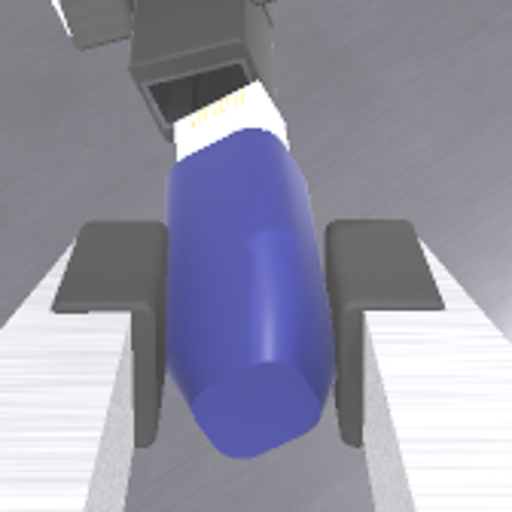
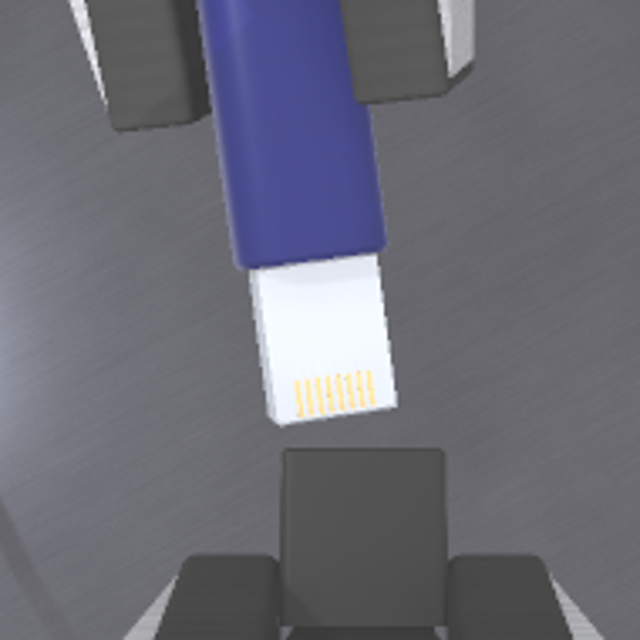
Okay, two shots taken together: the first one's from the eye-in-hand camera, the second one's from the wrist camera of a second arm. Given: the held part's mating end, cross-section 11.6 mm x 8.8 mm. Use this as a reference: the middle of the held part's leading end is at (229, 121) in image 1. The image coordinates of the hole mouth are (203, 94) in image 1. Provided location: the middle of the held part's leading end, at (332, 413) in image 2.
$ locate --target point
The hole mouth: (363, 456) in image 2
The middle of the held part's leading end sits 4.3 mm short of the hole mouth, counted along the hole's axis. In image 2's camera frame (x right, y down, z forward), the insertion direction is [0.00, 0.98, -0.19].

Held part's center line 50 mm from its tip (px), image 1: (255, 388)
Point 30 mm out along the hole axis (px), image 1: (197, 285)
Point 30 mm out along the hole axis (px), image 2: (363, 156)
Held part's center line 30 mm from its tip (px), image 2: (289, 106)
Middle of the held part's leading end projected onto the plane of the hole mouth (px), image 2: (332, 457)
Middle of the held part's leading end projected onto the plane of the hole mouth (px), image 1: (230, 97)
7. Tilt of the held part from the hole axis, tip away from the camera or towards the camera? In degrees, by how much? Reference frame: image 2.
Away, 15 degrees
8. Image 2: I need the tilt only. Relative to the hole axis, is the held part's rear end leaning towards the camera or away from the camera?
Towards
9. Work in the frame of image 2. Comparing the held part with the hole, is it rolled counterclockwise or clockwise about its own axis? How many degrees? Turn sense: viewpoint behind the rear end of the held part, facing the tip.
Counterclockwise, 10 degrees
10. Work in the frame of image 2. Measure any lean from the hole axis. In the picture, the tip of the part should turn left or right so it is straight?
left
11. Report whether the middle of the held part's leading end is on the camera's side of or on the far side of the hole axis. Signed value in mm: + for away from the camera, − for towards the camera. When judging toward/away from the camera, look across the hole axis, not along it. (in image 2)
+1.5
